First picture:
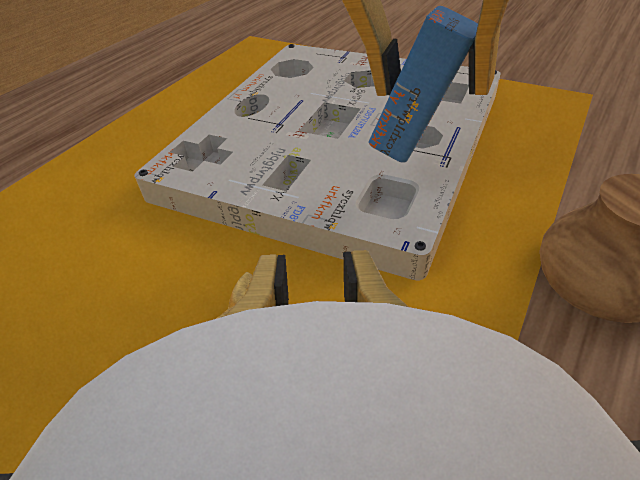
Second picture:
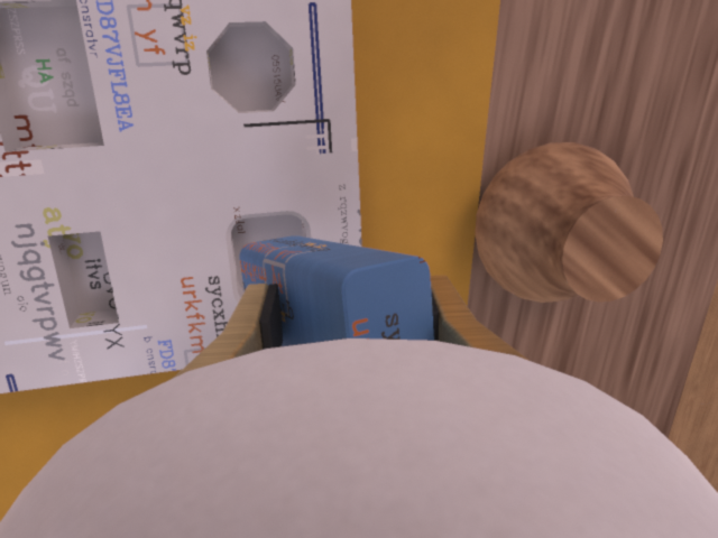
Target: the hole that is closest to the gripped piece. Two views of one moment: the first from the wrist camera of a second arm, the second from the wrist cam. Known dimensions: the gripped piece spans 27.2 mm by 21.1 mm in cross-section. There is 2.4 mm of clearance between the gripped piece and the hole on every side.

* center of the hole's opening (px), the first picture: x=387, y=195
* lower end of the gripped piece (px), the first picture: x=393, y=143
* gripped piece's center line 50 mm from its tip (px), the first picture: x=442, y=47
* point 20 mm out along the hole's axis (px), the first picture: x=389, y=165
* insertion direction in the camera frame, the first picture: [0.06, 0.70, 0.71]
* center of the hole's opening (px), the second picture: x=271, y=261
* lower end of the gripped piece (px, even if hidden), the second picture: x=277, y=284
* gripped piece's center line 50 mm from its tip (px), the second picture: x=364, y=317
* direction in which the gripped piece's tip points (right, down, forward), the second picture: [-0.50, -0.13, 0.86]
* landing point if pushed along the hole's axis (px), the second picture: x=271, y=254
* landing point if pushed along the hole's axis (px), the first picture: x=389, y=192
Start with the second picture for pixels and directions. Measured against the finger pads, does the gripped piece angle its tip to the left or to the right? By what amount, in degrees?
left, 29 deg
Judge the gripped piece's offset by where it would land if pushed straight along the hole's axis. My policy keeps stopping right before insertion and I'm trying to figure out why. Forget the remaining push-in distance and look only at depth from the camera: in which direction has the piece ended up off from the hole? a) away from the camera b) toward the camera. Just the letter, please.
b
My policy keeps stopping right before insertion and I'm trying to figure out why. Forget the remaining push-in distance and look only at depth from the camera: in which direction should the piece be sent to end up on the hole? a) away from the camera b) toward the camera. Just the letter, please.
a
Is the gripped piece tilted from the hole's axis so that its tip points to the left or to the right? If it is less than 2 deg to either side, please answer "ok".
left
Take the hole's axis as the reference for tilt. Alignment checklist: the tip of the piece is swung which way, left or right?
left
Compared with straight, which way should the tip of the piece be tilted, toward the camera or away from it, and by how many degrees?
Toward the camera, 7°
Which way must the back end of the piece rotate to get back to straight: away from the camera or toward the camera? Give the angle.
Away from the camera, 7°
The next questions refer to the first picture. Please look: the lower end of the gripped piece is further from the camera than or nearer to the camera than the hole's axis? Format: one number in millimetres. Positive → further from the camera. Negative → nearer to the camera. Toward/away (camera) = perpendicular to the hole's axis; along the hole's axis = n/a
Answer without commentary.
2.5
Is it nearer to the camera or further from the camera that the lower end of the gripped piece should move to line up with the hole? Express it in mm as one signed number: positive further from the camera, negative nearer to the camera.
-2.5
